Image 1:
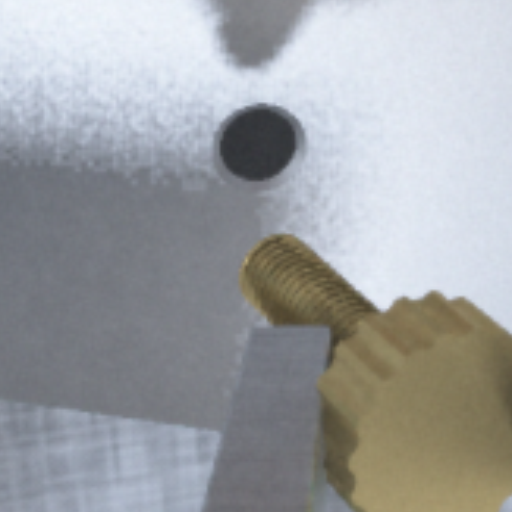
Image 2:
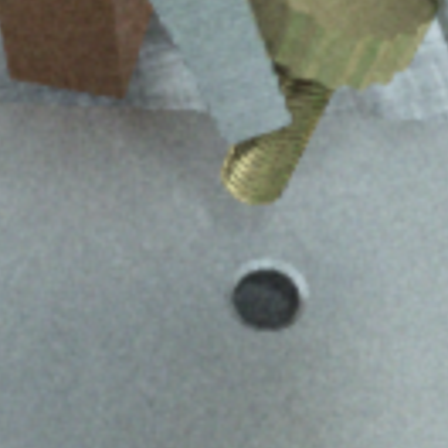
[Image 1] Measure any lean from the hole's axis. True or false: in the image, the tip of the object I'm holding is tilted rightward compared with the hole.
False
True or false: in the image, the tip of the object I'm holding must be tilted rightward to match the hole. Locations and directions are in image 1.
True
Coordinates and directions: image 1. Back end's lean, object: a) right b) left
a
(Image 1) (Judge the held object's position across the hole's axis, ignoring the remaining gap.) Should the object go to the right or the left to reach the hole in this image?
The right
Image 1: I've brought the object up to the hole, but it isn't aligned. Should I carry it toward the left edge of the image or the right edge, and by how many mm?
The right edge, 2.1 mm
